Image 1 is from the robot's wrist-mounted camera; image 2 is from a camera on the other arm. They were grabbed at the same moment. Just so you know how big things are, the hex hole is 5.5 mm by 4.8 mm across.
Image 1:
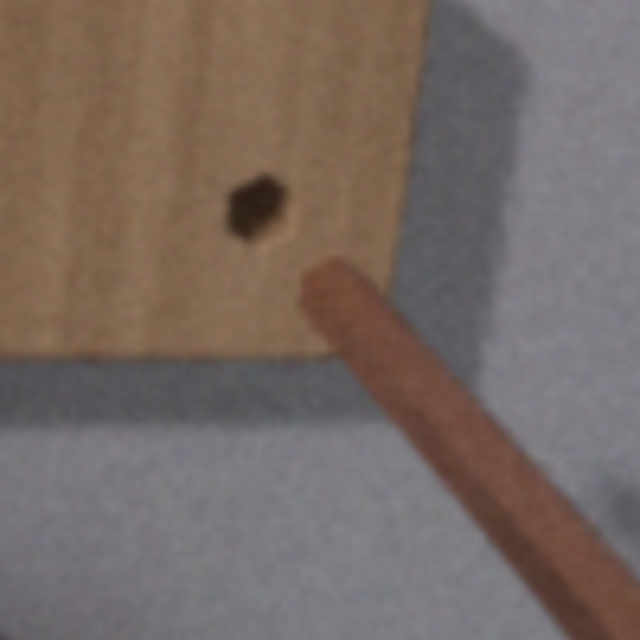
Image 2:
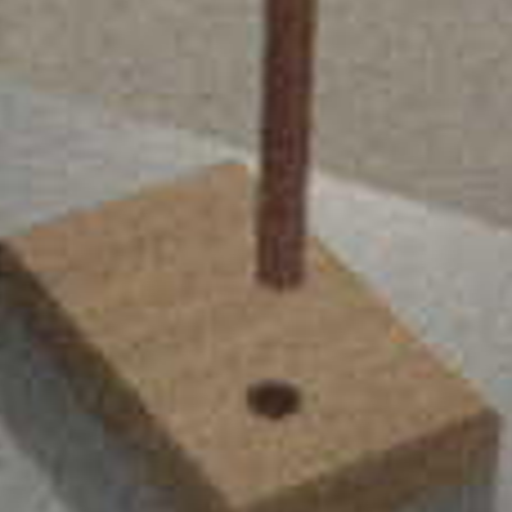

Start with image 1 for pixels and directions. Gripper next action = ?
It's lined up and straight, so push it straight in.
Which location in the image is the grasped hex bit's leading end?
[329, 288]
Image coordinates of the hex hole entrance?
[261, 213]
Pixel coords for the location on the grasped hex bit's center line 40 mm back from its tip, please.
[577, 575]
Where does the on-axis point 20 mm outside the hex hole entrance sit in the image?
[355, 320]
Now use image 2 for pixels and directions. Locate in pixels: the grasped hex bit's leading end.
[279, 278]
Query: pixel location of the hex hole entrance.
[273, 399]
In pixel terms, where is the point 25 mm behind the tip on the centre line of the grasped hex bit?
[288, 50]
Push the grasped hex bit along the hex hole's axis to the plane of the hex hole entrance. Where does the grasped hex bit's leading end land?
[274, 398]
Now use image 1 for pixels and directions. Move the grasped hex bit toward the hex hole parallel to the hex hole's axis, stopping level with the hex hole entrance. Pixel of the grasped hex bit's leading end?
[261, 212]
